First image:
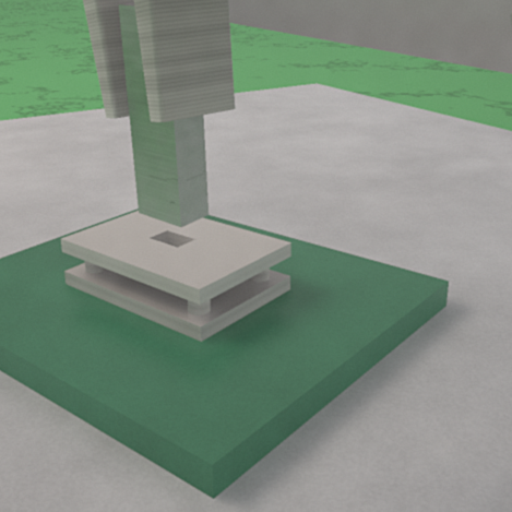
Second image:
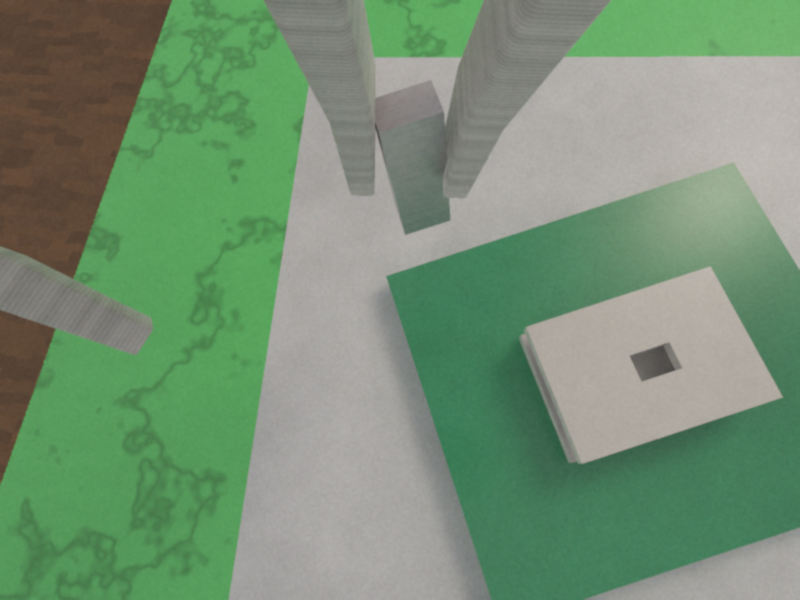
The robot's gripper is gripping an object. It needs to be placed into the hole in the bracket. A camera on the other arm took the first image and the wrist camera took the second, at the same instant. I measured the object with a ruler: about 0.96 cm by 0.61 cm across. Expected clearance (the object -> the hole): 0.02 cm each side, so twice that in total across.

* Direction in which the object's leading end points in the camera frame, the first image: [0.04, 0.91, 0.42]
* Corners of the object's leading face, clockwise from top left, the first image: (138, 212), (166, 201), (208, 214), (181, 227)

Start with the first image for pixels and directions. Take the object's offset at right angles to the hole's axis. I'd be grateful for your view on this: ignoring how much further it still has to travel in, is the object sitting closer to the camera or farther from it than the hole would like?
closer
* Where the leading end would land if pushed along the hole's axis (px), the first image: (181, 363)
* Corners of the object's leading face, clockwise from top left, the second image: (396, 209), (441, 195), (450, 220), (405, 235)

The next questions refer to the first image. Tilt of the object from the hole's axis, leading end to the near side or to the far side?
Far side

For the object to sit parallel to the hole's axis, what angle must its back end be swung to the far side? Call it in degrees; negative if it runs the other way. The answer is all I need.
+3
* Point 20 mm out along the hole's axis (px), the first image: (168, 160)
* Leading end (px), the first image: (173, 213)
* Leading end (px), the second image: (423, 215)

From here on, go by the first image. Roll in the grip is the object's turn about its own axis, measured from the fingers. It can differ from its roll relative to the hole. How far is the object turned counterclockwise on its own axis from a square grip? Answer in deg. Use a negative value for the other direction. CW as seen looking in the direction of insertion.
+16
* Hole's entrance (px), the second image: (655, 361)

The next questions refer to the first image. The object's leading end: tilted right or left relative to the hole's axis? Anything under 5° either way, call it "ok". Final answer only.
ok
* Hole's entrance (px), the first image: (172, 238)
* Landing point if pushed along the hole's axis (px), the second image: (427, 263)

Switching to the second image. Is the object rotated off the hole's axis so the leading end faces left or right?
Right

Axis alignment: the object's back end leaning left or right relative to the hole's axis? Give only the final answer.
Left
